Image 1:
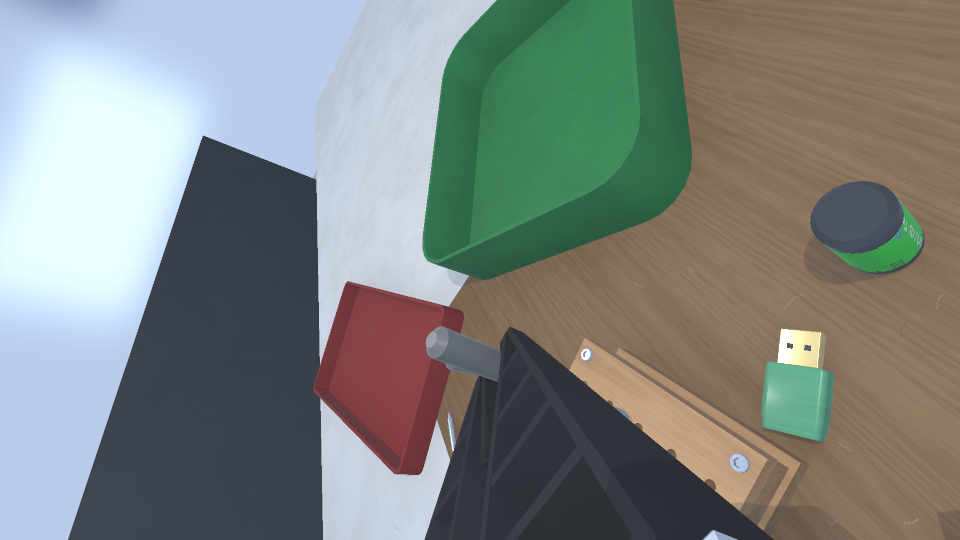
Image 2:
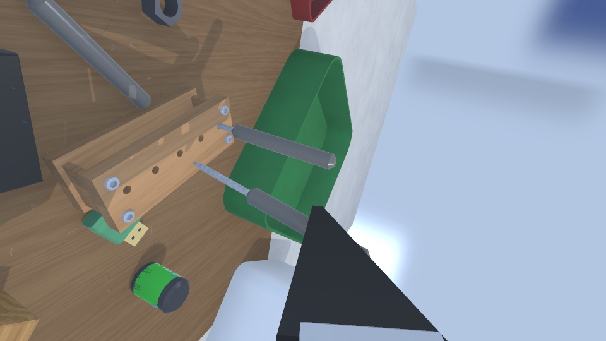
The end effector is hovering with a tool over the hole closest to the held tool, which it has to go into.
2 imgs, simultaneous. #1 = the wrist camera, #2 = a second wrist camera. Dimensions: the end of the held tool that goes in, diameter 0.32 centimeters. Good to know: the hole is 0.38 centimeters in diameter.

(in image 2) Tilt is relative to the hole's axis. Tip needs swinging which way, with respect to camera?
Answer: Away from the camera.
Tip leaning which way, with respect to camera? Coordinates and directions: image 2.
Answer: Toward the camera.
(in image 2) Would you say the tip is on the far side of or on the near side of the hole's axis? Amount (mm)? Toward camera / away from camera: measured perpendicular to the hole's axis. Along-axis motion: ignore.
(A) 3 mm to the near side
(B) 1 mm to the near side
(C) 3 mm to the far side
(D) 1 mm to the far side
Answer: C
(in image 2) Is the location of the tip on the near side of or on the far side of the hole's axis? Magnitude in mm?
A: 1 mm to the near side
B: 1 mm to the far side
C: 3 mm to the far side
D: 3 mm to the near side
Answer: C
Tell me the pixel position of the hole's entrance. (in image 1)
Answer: (637, 428)
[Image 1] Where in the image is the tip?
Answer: (629, 417)
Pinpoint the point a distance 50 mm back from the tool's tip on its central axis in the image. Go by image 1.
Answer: (540, 382)
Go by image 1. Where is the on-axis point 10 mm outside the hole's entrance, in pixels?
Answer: (620, 425)
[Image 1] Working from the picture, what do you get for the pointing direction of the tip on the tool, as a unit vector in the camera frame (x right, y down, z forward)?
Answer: [0.70, 0.39, 0.60]
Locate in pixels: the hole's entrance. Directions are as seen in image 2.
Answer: (180, 153)
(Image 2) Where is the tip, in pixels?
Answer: (193, 161)
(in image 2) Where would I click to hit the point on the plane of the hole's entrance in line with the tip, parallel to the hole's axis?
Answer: (182, 157)
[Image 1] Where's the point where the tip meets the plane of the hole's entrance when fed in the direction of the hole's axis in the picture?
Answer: (640, 419)
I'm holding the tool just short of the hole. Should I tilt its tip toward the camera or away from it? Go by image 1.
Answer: Toward the camera.
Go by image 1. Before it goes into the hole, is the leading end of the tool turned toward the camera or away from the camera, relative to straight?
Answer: away
